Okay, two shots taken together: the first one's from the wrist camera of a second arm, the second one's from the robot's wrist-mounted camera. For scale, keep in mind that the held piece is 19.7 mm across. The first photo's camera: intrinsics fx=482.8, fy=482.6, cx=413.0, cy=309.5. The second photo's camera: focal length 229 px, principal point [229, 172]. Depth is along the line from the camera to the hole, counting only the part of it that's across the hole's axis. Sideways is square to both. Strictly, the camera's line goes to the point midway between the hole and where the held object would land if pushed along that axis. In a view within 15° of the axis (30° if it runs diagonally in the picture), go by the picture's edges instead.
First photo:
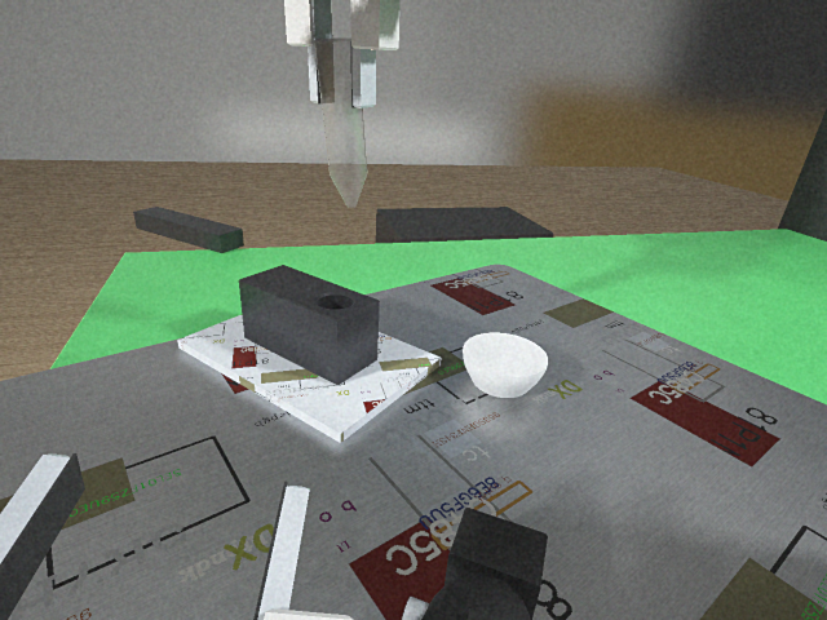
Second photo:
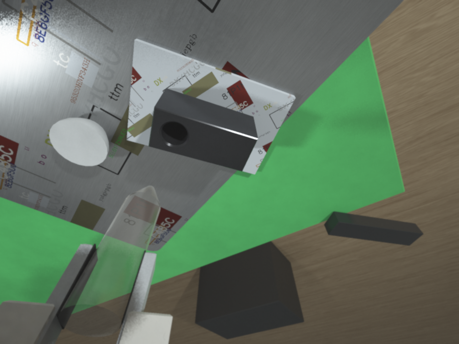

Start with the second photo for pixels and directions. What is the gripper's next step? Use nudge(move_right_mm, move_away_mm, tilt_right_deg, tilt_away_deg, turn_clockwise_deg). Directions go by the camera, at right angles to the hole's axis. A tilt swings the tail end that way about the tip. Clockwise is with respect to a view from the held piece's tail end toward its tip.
nudge(2.3, -10.0, 2, 9, 0)
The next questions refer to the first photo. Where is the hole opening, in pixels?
[335, 300]
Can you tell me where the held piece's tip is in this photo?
[351, 205]
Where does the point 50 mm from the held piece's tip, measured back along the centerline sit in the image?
[342, 107]
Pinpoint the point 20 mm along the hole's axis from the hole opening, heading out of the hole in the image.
[335, 268]
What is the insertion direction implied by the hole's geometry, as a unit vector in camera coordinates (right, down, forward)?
[-0.06, 0.90, 0.44]
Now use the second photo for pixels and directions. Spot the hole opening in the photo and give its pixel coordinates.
[174, 134]
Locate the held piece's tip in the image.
[150, 188]
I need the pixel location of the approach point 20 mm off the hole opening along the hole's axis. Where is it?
[169, 148]
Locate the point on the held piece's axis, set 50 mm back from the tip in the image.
[121, 252]
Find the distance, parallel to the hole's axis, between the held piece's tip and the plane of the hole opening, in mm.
54.4 mm
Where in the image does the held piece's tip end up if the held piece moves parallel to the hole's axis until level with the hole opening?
[167, 143]
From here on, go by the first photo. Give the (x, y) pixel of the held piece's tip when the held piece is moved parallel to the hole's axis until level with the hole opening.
[351, 296]
